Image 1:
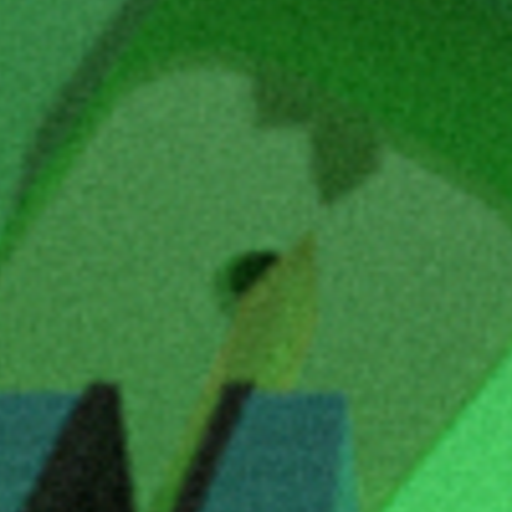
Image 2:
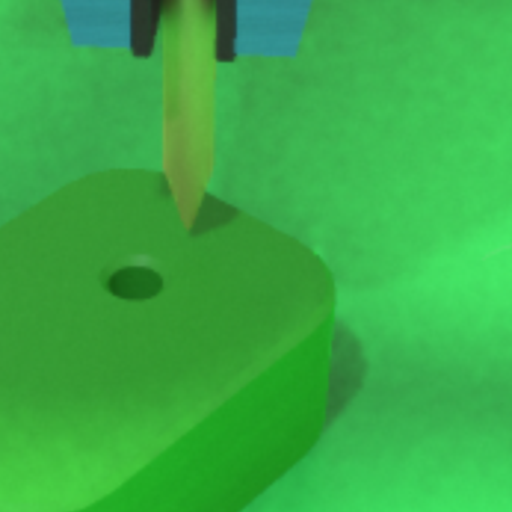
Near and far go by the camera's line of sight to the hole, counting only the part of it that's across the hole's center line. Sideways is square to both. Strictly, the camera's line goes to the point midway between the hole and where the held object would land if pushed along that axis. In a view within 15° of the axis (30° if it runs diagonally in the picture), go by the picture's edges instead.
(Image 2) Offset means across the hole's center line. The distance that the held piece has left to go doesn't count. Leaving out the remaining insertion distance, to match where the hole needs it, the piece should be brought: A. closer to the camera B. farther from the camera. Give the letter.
A
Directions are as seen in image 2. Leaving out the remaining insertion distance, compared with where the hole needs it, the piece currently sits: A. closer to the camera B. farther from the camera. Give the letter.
B
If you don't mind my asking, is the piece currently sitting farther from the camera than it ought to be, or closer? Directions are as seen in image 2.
farther
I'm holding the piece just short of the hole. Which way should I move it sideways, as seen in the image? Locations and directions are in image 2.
Left.
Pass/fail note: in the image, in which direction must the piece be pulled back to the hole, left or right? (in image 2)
Left
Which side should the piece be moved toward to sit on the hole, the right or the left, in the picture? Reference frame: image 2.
left
